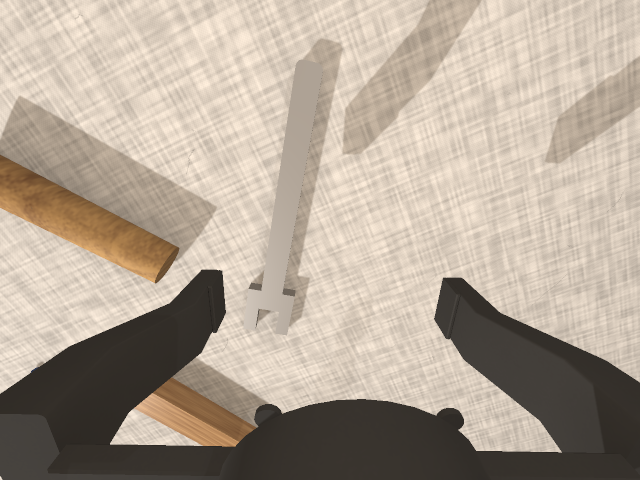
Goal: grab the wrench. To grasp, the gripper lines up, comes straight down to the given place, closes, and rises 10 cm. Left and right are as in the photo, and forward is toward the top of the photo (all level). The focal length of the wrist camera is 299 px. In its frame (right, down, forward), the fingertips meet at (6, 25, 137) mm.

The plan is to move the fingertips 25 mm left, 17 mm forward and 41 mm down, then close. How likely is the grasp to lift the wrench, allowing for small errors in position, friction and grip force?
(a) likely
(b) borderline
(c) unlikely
c

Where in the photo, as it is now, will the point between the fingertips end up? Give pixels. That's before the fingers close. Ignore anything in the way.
(284, 230)

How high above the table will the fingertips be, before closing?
12 mm

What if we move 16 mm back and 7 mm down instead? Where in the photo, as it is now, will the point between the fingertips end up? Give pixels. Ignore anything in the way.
(331, 316)

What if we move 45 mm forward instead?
(333, 198)
